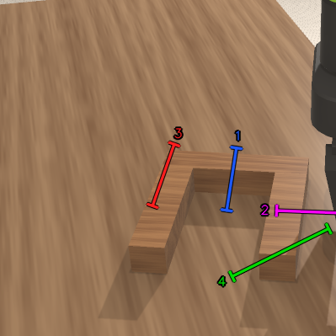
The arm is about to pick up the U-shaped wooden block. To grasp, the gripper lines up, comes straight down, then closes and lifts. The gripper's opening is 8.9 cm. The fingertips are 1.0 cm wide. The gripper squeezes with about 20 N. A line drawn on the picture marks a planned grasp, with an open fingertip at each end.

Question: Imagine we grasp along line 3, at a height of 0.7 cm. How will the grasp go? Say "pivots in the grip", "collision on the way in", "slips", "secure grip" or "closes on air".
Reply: collision on the way in
